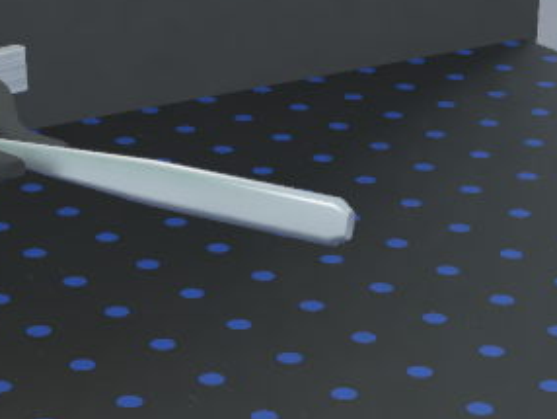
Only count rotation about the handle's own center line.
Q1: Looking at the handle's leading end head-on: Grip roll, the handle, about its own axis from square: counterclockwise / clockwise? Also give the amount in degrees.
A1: Clockwise, 19°
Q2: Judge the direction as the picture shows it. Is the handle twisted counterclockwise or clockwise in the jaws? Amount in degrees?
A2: Clockwise, 19°
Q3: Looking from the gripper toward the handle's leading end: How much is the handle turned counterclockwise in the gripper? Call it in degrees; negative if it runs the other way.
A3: 19
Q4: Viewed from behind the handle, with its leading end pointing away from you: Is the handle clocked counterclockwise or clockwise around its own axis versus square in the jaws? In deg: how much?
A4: Counterclockwise, 19°
